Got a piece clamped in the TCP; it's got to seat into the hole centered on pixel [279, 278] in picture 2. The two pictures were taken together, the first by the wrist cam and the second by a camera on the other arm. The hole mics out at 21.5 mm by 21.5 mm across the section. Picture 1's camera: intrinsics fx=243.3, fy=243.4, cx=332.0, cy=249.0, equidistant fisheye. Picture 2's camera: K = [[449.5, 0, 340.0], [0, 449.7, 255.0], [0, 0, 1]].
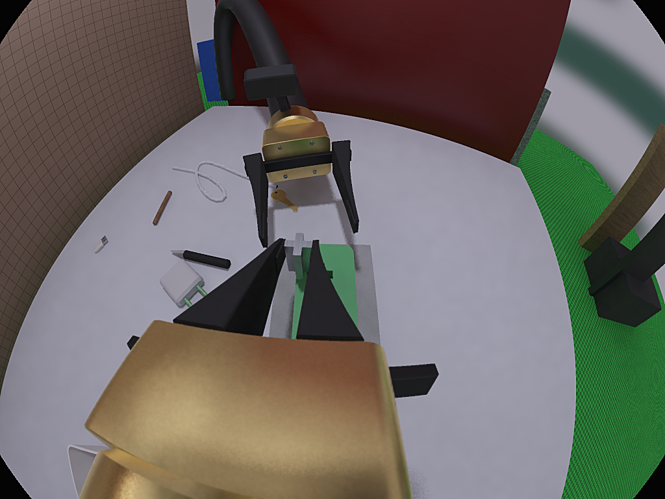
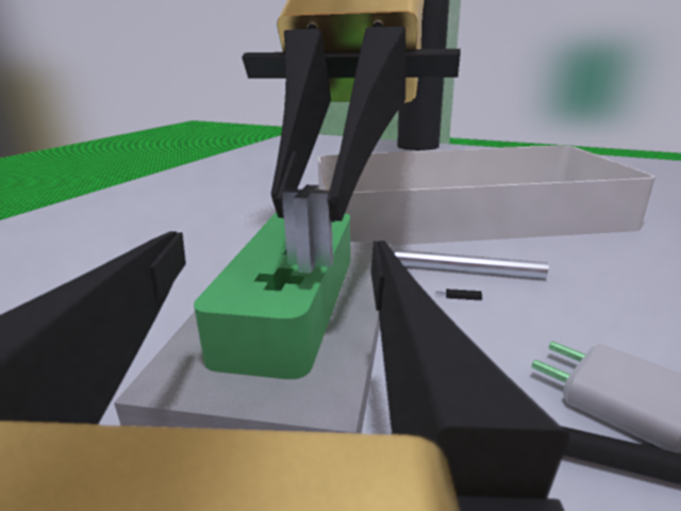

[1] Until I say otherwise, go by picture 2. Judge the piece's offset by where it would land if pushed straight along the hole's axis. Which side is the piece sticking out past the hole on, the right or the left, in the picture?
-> right
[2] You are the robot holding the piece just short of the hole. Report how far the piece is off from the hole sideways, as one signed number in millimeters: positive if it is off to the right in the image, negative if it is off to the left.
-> +14.0 mm
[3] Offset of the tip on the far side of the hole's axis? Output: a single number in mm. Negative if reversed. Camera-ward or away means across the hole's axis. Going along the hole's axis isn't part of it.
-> -3.9
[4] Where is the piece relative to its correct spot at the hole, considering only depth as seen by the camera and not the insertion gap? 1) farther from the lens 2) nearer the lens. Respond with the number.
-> 2
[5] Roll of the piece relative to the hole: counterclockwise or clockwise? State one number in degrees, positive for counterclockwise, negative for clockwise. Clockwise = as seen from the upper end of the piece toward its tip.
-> -2
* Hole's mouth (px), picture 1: [319, 274]
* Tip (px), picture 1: [301, 268]
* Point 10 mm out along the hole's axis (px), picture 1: [319, 267]
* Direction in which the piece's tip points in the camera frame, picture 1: [-0.05, 0.59, 0.81]
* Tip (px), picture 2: [310, 262]
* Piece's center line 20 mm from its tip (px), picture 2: [308, 219]
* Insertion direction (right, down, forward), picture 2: [0.02, 0.91, 0.42]
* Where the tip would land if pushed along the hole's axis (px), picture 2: [311, 280]
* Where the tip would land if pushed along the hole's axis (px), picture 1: [301, 274]
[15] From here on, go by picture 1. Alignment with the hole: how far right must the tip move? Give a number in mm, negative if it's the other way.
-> 14.5
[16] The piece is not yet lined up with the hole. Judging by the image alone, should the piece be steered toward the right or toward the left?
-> Toward the right
